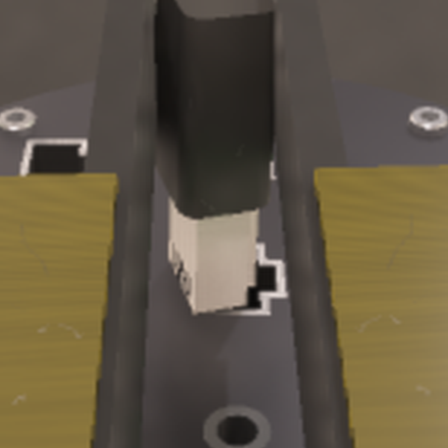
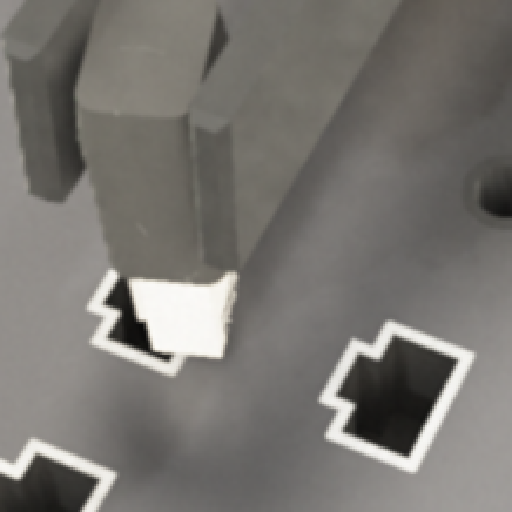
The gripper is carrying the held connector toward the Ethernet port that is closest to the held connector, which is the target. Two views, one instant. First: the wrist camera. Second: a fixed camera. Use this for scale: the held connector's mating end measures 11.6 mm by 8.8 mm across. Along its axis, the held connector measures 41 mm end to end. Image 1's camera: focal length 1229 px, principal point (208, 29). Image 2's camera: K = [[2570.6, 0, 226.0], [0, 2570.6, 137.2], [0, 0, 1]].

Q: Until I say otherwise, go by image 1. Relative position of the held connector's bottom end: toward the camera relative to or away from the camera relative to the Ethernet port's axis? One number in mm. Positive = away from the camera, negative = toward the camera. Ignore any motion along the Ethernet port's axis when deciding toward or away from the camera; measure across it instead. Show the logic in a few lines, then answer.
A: Image 1: lower end at (206, 282), Ethernet port at (231, 278)
Image 2: lower end at (198, 304), Ethernet port at (165, 303)
Let g be the gap along the axis, d the offset away from image 1's camera, and s the offset to the right in image 1
s ≈ -3.1 mm
In image 1 it looks -0.5 mm out along the axis: 0.78 g + 0.63 d + 0.01 s = -0.5
In image 2 it looks -0.6 mm out along the axis: 0.55 g - 0.68 d + 0.49 s = -0.6
Solving: g = 0.3 mm, d = -1.1 mm
Answer: -1.1

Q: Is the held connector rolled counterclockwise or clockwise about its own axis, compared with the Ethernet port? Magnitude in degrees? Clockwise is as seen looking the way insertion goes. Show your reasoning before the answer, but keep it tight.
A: Across its lower end, its midline runs from (172, 287) to (239, 276)
Matched to the Ethernet port, that would run from (171, 281) to (241, 282)
So it's rolled about 16° counterclockwise
Answer: 16° counterclockwise

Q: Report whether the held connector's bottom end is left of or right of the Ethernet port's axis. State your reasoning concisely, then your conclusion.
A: Lower end at (206, 282), Ethernet port at (231, 278)
Gap along the axis ≈ 0.4 mm
Pushed straight in, it lands at (206, 284)
Its miss has a component of 24.8 px left
Scale that way ≈ 7.87 px/mm
Offset = 24.8 / 7.87 = 3.2 mm
Answer: left

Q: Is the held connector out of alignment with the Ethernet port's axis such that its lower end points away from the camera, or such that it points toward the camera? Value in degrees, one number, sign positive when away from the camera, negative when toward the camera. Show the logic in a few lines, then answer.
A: If it were straight, the held connector would be seen about 51° from end-on
It's seen about 52° from end-on
Its back end leans 52 - 51 = 1° away from the camera, so its lower end points toward the camera
Answer: -1

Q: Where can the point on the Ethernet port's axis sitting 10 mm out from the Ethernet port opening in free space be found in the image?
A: (232, 215)

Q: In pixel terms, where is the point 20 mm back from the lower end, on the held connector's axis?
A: (211, 147)

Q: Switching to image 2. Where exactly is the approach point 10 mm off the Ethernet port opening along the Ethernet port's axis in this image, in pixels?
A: (156, 246)

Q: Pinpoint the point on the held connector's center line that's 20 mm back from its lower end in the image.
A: (175, 187)

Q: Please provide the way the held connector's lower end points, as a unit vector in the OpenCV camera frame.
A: [0.10, 0.59, 0.80]

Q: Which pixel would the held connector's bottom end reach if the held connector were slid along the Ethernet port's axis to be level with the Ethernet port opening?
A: (199, 306)

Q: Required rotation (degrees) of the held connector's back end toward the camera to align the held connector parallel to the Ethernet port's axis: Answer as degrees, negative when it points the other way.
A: 0
